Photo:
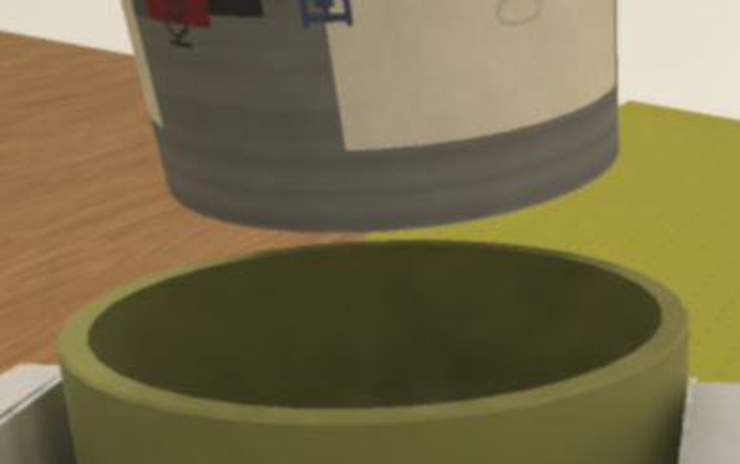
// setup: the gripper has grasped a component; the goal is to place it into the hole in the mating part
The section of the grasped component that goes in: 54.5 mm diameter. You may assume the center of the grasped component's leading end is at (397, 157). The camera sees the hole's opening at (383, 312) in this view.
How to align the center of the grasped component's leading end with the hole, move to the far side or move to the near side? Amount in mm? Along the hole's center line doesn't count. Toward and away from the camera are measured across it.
22.0 mm to the near side

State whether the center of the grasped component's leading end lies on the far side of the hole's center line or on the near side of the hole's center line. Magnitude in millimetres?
22.0 mm to the far side

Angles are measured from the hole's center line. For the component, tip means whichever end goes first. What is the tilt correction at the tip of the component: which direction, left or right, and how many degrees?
Left, 4°

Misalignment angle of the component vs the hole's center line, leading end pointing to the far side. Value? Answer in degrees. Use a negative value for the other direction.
5

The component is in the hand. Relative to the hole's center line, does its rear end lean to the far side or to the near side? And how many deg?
5° to the near side

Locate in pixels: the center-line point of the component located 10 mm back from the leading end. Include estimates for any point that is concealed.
(386, 74)

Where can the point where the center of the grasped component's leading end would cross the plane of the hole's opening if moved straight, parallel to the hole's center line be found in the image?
(404, 262)

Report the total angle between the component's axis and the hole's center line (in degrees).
6
